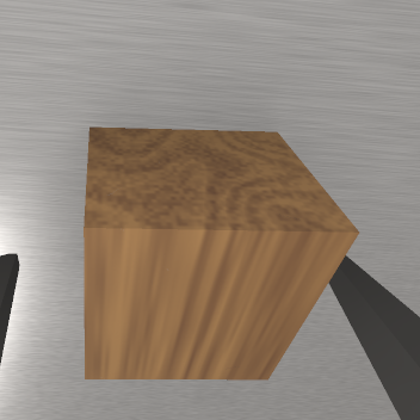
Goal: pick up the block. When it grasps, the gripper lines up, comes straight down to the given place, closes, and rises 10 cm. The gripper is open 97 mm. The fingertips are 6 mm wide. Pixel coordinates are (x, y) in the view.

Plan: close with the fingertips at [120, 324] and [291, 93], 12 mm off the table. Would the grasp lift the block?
Yes.
